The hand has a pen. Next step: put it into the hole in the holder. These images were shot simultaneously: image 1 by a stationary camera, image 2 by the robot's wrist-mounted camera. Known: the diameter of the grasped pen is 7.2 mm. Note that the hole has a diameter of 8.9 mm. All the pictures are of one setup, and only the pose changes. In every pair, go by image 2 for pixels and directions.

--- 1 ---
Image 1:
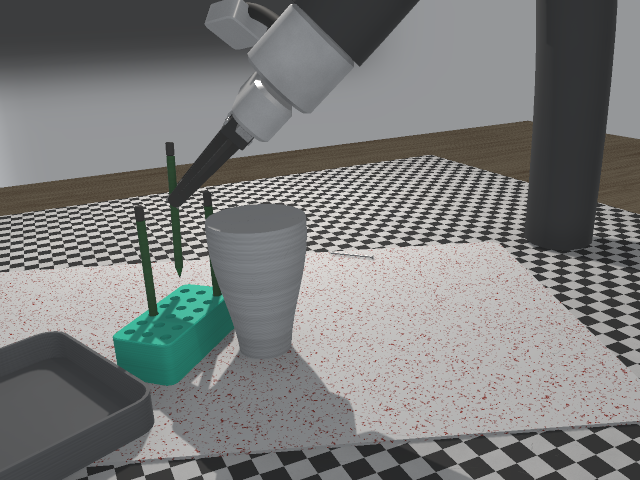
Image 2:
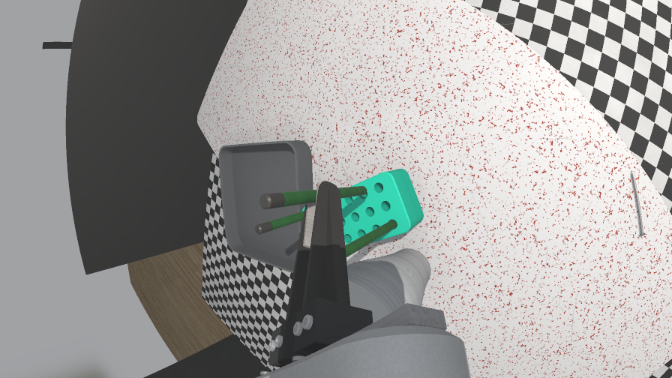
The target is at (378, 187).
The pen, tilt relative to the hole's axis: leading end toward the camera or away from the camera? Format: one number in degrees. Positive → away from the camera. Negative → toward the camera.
8
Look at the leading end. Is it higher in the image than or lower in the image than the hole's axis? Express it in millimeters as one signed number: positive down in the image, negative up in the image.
-1.0
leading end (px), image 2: (366, 190)
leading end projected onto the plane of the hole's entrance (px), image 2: (374, 187)

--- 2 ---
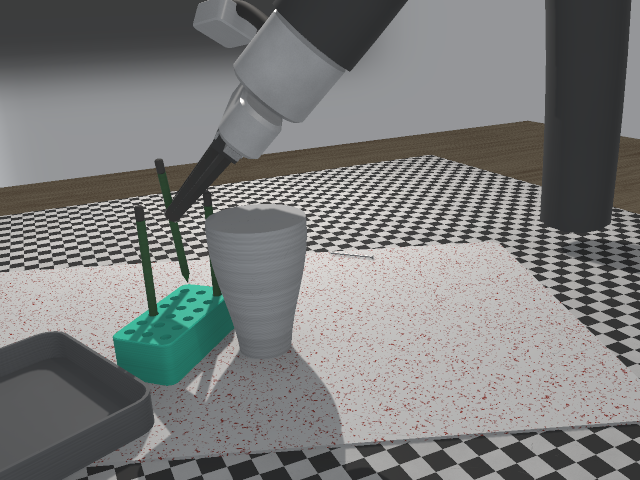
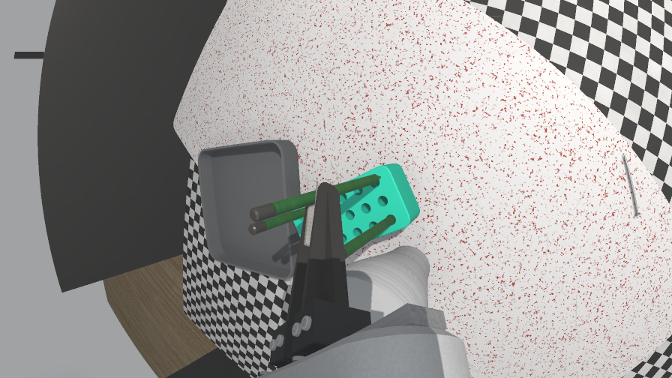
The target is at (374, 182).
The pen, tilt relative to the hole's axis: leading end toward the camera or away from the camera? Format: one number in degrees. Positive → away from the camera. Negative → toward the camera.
-9
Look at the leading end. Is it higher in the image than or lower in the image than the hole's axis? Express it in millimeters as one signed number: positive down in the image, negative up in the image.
-2.8
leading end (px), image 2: (380, 176)
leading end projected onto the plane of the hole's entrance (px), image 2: (382, 176)

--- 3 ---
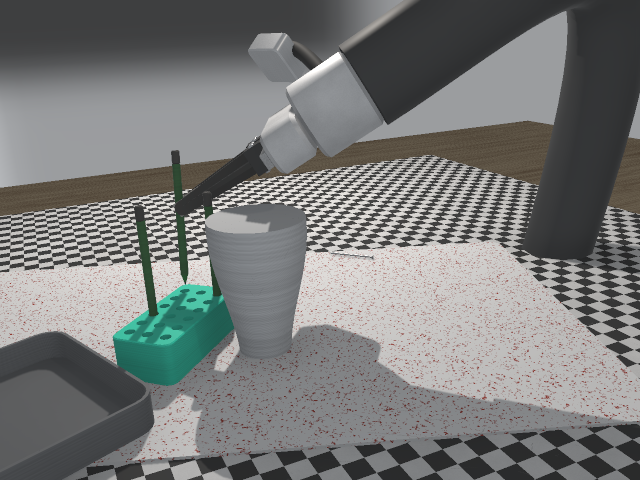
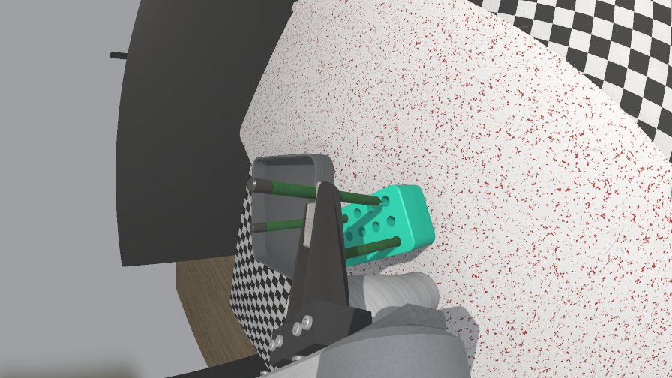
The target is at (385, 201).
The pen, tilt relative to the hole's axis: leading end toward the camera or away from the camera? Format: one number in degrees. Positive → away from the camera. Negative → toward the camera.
8
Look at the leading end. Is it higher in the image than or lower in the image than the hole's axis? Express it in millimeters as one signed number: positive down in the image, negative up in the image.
0.2
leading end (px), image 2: (382, 202)
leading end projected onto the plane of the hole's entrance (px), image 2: (386, 201)

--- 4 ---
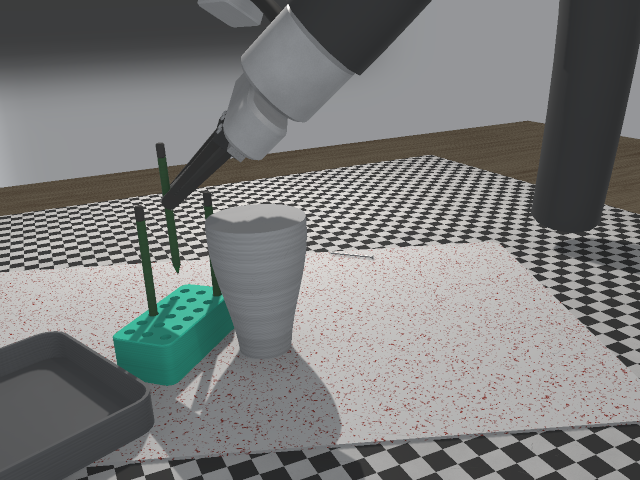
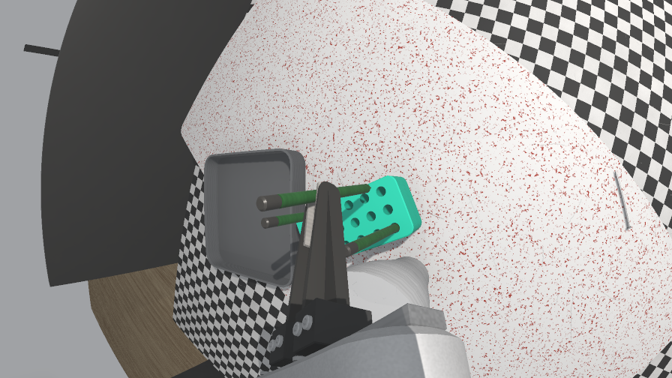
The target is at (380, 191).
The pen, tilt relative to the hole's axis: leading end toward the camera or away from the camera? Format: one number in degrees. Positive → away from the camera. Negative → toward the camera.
-3
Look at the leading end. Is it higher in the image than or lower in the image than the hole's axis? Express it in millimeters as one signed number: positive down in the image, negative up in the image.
-3.5
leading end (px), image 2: (370, 187)
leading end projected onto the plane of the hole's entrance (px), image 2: (377, 187)
